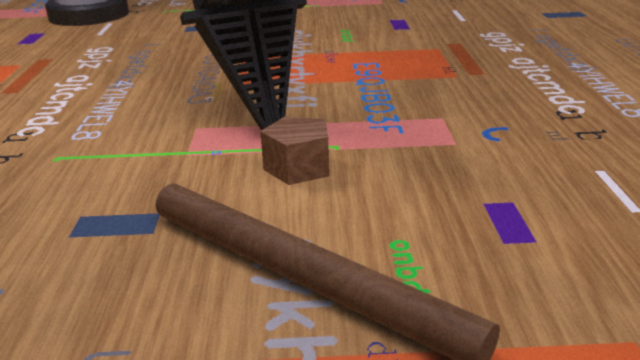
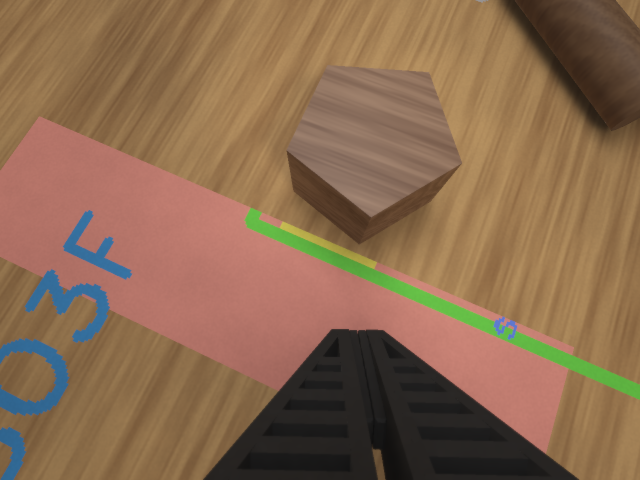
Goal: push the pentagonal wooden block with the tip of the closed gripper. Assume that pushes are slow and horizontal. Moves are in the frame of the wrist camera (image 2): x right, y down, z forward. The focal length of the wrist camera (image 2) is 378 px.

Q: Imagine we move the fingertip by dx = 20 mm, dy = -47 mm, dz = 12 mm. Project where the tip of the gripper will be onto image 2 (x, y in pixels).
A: (422, 169)

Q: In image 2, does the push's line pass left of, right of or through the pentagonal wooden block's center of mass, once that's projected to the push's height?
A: Right of it

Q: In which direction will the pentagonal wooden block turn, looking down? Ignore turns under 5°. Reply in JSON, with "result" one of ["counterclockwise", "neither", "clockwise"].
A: {"result": "counterclockwise"}
